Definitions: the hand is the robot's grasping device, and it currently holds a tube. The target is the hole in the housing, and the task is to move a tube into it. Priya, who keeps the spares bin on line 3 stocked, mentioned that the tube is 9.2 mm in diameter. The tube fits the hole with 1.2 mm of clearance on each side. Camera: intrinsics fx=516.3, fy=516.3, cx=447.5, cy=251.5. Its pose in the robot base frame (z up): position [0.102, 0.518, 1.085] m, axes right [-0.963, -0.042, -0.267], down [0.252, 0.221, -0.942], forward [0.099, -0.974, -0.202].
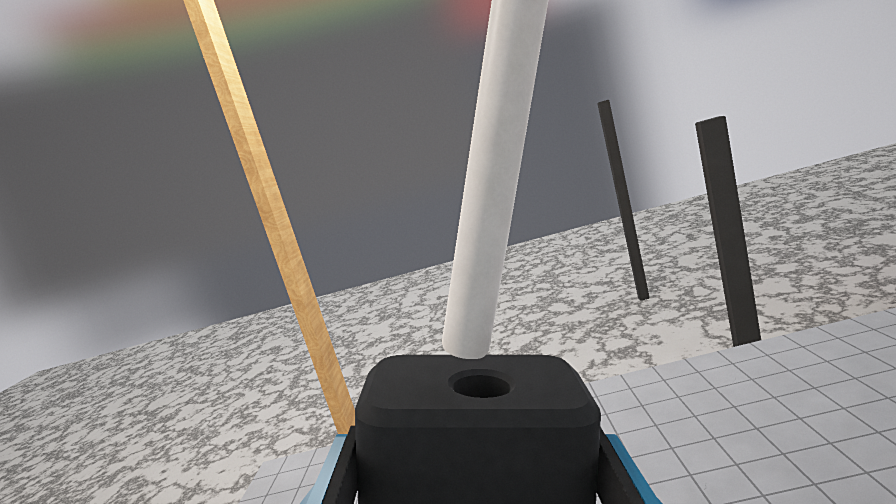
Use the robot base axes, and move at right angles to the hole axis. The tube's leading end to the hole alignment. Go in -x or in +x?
-x
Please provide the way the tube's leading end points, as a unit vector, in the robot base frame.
[0.40, 0.01, -0.92]
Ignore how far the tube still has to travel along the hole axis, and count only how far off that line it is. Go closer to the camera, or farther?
Farther.
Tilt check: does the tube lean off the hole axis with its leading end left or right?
Left
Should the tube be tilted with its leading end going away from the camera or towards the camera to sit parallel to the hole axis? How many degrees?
Towards, 2°
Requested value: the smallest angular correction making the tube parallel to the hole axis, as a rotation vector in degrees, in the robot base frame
[2, 8, 1]
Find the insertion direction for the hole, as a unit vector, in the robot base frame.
[0.27, 0.04, -0.96]
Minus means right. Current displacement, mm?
3.3 mm
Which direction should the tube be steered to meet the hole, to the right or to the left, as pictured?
It should be steered to the right.
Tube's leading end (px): [464, 349]
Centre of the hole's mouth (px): [481, 382]
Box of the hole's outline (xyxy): [452, 370, 510, 395]
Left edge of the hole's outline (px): [452, 381]
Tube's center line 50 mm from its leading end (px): [507, 78]
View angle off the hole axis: 66°
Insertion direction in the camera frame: [0.00, 0.98, 0.18]
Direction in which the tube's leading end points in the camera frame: [-0.14, 0.97, 0.22]
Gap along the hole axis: 8.1 mm
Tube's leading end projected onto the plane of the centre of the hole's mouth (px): [464, 389]
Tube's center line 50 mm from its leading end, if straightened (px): [466, 77]
